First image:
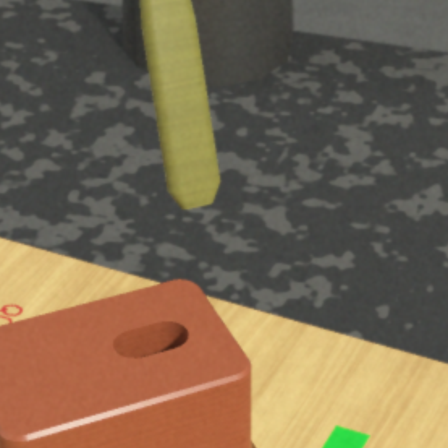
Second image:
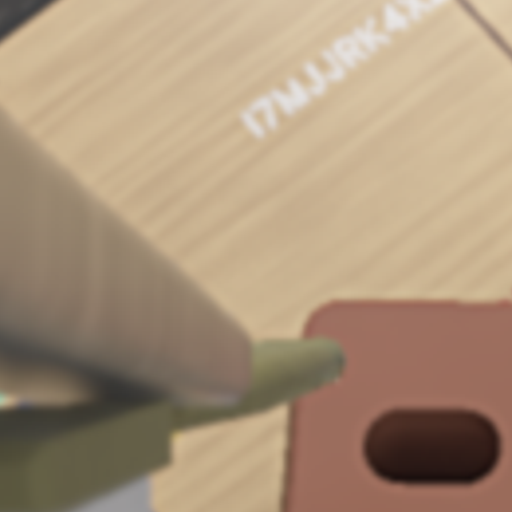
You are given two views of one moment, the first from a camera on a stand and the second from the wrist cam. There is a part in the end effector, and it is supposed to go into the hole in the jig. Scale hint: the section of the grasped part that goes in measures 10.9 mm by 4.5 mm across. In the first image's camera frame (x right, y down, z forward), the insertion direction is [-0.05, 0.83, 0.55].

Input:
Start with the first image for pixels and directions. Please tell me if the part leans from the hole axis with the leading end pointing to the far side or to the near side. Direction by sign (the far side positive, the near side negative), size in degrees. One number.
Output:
-24
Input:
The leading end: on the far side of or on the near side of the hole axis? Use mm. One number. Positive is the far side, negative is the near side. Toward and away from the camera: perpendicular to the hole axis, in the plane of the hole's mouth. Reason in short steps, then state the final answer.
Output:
The first image: leading end at [197, 205], hole at [151, 339]
The second image: leading end at [297, 359], hole at [431, 446]
Let g be the gap along the axis, d the offset away from the first image's camera, and s the offset to the right in the first image
s ≈ 9.8 mm
In the first image it looks 25.8 mm out along the axis: 0.78 g + 0.62 d - 0.01 s = 25.8
In the second image it looks 11.4 mm out along the axis: 0.32 g - 0.76 d + 0.57 s = 11.4
Solving: g = 29.4 mm, d = 4.7 mm
Answer: 4.7
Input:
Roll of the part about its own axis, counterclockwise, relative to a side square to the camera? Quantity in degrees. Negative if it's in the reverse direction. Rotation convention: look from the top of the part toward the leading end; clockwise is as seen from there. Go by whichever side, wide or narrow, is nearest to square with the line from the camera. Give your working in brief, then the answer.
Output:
Across its leading end, its midline runs from [182, 209] to [212, 202]
Square to the camera, that would run from [180, 208] to [213, 203]
So it's rolled about 22° counterclockwise
Answer: 22
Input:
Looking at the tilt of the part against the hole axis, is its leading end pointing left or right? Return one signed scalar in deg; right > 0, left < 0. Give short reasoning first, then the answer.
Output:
Leading end at [197, 205]
30 mm back along its center line: [173, 55]
If it were straight, that would be at [195, 73]
The difference has a component of 20.3 px left
At about 5.27 px/mm, that's 20.3 / 5.27 = 3.9 mm
Its top leans asin(3.9 / 30) = 7° that way, so its leading end points right
Answer: 7
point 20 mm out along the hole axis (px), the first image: [148, 259]
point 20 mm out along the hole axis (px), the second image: [417, 384]
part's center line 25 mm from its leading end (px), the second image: [244, 378]
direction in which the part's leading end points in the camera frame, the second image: [0.19, -0.16, 0.97]
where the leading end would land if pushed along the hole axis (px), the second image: [334, 452]
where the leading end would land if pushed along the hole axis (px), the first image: [199, 322]
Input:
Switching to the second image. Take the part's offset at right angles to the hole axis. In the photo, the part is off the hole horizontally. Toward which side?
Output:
The left side
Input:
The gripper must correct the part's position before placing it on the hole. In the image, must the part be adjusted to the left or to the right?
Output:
To the right
